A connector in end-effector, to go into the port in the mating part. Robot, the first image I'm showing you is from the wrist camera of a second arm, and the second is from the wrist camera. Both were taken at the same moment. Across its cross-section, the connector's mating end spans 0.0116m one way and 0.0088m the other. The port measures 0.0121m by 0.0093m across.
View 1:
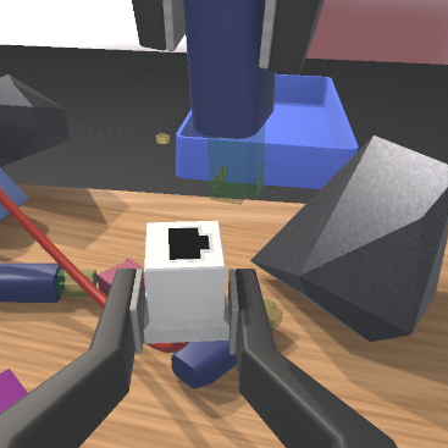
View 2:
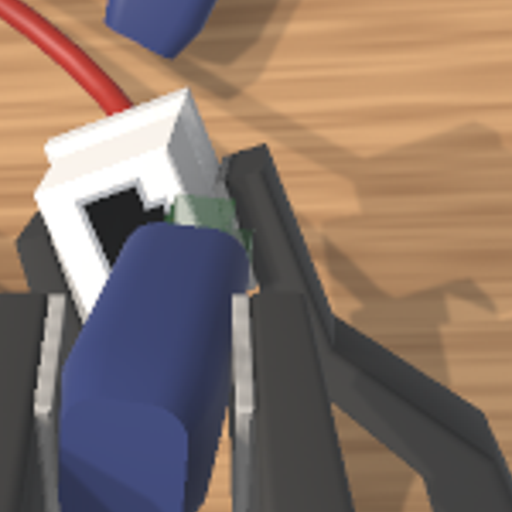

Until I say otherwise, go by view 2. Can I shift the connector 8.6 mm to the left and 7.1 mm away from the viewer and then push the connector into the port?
No. Swing the connector's back end 3° to the right and 2° toward the viewer, pivoting on its tip. Turn it 26° anticlockwise, as seen from its back end. Then make that move, and push it straight in.
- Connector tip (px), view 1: (235, 189)
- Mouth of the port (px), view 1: (184, 243)
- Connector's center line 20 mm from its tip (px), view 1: (233, 93)
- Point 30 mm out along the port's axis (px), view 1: (180, 114)
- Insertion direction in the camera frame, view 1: [0.00, 0.75, 0.66]
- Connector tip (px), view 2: (202, 244)
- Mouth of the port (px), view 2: (127, 239)
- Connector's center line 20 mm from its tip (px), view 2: (176, 320)
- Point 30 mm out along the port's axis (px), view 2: (91, 340)
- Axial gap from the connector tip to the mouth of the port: 13.5 mm
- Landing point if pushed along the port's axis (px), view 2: (210, 205)
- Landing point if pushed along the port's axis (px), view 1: (232, 240)
